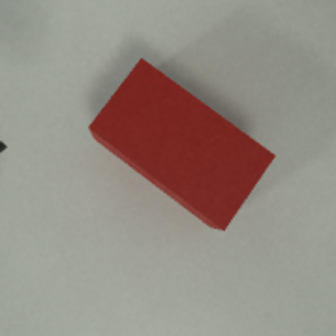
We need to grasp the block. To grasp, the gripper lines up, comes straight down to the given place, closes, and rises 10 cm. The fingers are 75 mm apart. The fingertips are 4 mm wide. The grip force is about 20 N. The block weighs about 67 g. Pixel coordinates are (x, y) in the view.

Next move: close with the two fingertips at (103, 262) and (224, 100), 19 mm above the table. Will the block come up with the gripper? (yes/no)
yes
